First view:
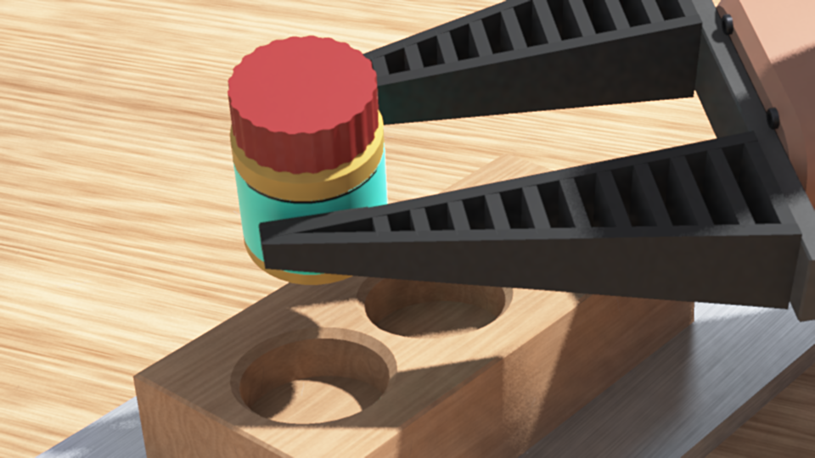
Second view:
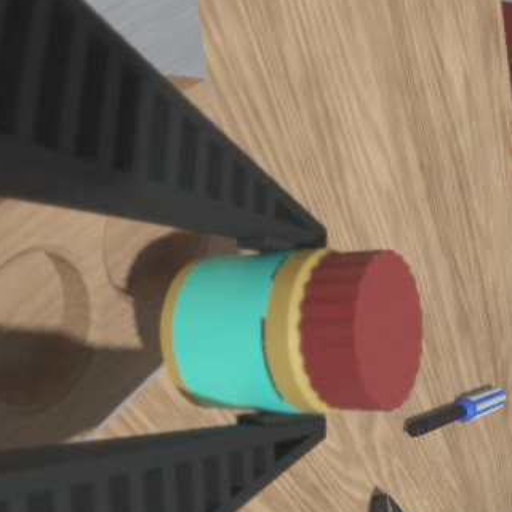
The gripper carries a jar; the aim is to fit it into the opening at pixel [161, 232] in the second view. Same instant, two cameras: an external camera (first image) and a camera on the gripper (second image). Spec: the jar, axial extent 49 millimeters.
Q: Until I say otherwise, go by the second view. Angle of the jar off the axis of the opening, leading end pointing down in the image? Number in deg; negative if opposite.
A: 15.8
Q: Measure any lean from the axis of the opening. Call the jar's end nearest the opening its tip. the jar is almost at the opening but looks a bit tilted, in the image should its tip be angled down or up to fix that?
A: its tip should be angled up.
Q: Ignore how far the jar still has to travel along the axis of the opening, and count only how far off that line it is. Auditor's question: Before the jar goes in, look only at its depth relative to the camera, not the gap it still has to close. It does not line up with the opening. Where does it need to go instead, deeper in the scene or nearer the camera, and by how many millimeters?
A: Deeper in the scene, 2.9 mm
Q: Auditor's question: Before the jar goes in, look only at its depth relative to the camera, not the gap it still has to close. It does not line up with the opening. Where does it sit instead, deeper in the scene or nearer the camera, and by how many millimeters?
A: Nearer the camera, 2.9 mm
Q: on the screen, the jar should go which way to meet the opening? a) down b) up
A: b
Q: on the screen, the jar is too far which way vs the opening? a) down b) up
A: a
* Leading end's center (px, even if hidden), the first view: [316, 237]
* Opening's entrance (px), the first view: [313, 373]
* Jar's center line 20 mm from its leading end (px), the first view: [310, 177]
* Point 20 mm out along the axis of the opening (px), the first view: [306, 302]
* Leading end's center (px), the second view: [203, 332]
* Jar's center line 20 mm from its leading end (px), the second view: [273, 331]
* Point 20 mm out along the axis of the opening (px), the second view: [218, 248]
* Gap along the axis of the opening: 25.8 mm
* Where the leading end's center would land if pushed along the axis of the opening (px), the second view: [130, 306]
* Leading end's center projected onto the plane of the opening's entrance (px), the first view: [325, 326]
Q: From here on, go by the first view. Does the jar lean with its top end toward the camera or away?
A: toward
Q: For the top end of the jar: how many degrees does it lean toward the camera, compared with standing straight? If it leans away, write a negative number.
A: +15.8°
